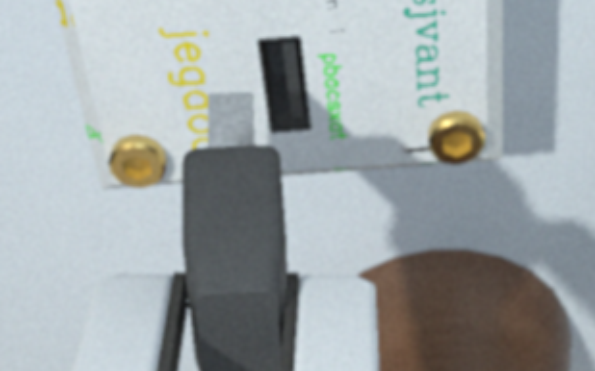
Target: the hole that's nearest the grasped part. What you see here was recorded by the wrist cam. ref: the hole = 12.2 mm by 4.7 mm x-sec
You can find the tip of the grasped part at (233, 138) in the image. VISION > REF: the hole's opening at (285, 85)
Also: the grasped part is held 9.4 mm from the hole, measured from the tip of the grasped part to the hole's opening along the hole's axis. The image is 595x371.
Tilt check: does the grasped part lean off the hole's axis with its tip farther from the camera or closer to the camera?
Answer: closer
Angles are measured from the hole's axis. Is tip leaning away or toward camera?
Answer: toward
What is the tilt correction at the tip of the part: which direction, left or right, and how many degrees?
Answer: Right, 3.6°
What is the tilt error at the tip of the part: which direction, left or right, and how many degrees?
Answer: Left, 3.6°
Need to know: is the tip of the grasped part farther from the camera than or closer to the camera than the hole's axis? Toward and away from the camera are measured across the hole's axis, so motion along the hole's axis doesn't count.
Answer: farther
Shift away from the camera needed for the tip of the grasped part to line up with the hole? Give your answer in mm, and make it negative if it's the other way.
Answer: -0.7
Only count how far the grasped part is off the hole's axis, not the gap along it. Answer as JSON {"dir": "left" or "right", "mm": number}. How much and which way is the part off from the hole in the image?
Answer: {"dir": "left", "mm": 5.2}
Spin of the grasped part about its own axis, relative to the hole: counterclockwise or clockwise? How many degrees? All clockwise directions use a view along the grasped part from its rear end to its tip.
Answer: clockwise, 4.5 deg
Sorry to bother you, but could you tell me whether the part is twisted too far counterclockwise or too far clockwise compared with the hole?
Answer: Clockwise
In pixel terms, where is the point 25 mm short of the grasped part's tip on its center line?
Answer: (239, 313)
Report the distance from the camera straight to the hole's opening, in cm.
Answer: 14.5 cm
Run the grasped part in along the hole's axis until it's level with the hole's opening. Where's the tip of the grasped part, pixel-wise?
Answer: (236, 88)
